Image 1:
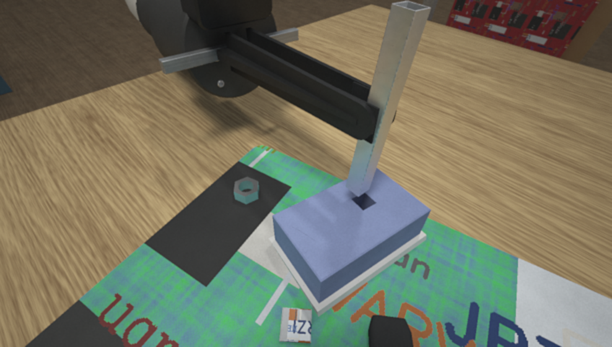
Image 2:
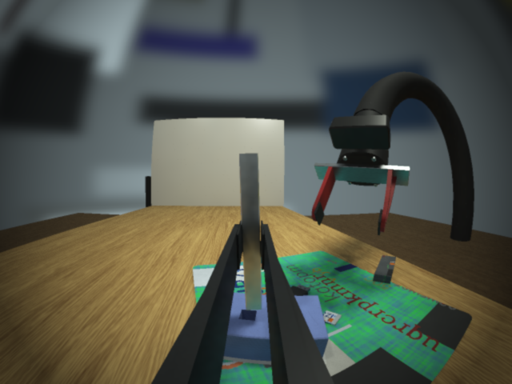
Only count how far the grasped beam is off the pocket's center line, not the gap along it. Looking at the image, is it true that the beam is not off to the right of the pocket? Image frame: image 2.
No
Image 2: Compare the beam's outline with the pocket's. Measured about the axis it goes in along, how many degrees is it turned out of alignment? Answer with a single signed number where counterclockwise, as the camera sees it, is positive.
+7.1 degrees
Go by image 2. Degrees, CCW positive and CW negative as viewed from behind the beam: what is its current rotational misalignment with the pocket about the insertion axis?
7.1°
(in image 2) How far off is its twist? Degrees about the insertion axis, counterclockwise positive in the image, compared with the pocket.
+7.1
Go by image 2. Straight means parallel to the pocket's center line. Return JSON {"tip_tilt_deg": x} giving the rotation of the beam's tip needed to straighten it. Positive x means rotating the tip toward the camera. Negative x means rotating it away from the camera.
{"tip_tilt_deg": -3.8}
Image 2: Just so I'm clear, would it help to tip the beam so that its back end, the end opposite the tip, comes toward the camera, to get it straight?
Yes
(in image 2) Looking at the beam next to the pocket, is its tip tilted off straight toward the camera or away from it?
Its tip is tilted off toward the camera.
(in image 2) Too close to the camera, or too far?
Too close.
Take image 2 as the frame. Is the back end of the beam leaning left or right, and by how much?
Left, 1.6°
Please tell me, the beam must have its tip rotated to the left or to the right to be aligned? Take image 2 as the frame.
To the left.
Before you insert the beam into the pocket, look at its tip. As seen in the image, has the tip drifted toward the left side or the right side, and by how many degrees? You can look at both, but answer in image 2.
The right side, 1.6 degrees
